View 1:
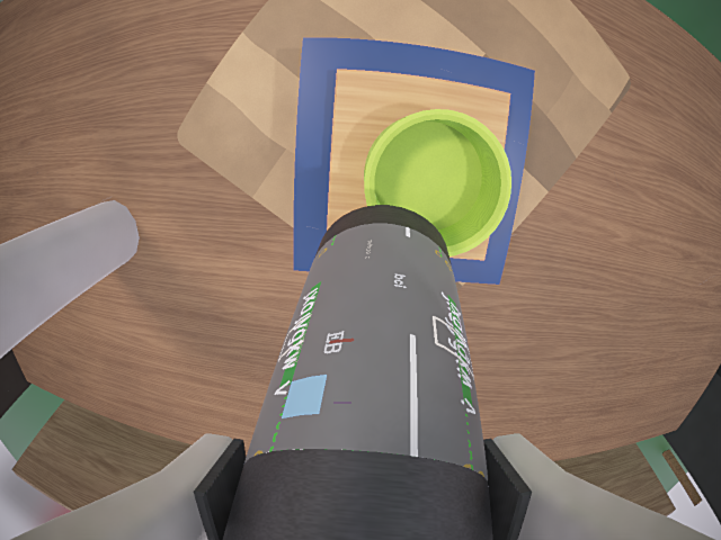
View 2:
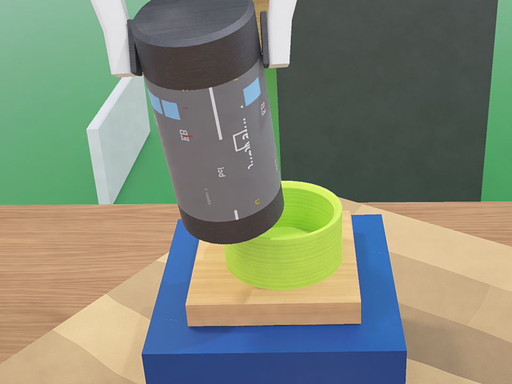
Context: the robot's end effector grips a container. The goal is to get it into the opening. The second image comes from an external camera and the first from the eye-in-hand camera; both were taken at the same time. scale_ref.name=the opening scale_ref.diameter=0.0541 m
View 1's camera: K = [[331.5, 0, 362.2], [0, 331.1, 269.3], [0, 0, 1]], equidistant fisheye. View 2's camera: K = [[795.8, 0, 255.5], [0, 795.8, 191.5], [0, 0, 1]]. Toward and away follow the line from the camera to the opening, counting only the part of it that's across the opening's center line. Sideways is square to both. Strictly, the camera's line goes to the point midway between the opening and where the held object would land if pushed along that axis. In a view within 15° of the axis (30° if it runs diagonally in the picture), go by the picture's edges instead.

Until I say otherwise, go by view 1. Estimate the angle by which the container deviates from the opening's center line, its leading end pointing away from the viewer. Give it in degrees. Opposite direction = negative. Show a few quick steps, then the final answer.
Leading end at x=383, y=262
50 mm back along its center line: x=375, y=369
If it were straight, that would be at x=394, y=340
The difference has a component of 21.2 px away from the viewer
At about 3.25 px/mm, that's 21.2 / 3.25 = 6.5 mm
Its rear end leans asin(6.5 / 50) = 7° that way, so its leading end points toward the viewer
Answer: -7
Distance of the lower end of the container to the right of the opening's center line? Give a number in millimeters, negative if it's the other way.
-34.3
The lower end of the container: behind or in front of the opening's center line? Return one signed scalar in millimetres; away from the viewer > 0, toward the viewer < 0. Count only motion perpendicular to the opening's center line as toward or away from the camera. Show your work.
View 1: leading end at x=383, y=262, opening at x=441, y=186
View 2: leading end at x=233, y=211, opening at x=281, y=208
Let g be the gap along the axis, d the offset away from view 1's camera, and s the offset to the right in view 1
s ≈ -34.3 mm
In view 1 it looks -1.3 mm out along the axis: 0.28 g + 0.85 d + 0.44 s = -1.3
In view 2 it looks -0.3 mm out along the axis: 0.88 g - 0.41 d + 0.26 s = -0.3
Solving: g = 15.0 mm, d = 11.3 mm
Answer: +11.3
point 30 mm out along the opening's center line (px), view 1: x=462, y=201
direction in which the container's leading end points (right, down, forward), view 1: [0.09, -0.57, 0.81]
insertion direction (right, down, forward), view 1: [0.00, -0.40, 0.92]
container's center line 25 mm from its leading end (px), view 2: x=224, y=170
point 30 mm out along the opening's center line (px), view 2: x=279, y=155
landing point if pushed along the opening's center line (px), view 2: x=235, y=238
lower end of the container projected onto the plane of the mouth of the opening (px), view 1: x=381, y=249
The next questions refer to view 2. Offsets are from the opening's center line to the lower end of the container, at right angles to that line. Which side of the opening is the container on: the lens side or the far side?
the lens side
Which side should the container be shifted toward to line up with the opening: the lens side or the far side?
the far side
